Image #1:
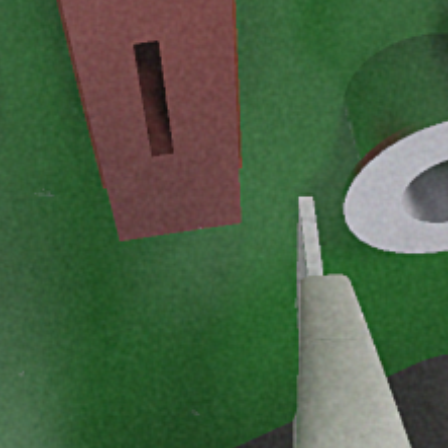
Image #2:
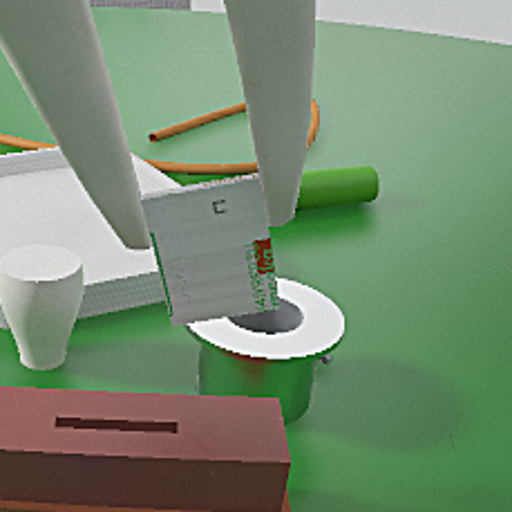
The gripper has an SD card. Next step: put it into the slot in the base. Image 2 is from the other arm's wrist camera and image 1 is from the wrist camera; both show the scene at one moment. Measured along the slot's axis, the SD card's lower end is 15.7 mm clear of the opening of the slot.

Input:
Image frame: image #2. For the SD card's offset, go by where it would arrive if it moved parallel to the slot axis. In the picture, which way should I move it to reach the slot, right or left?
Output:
left
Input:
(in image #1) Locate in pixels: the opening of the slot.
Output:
x=154, y=102
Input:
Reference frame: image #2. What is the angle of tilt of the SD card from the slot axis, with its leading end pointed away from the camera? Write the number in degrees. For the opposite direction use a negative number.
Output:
7.5
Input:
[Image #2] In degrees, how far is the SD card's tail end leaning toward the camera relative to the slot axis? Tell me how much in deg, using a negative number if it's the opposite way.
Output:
7.5
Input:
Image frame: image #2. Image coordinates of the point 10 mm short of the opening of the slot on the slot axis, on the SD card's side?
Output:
x=117, y=385
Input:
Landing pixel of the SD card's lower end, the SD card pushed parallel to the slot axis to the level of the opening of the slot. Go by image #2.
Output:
x=219, y=375
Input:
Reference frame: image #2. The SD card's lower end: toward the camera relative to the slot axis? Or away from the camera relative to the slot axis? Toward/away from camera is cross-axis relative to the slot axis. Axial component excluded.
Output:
away
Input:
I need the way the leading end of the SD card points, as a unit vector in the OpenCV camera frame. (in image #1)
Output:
[-0.02, -0.77, 0.64]
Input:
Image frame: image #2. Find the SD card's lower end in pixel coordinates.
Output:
x=226, y=315
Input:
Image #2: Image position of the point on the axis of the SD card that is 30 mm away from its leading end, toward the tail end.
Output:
x=201, y=194
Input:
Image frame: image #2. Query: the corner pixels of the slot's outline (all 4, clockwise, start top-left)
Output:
x=56, y=417, x=177, y=422, x=177, y=433, x=54, y=427
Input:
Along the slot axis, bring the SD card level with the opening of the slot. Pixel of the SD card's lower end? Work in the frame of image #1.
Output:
x=286, y=174
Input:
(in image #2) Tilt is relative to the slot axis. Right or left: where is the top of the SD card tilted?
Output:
left
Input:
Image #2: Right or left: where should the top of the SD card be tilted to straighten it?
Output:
right
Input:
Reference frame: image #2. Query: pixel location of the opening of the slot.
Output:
x=116, y=425
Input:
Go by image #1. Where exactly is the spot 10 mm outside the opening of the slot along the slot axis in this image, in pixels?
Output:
x=162, y=155
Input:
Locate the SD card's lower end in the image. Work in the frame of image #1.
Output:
x=303, y=252
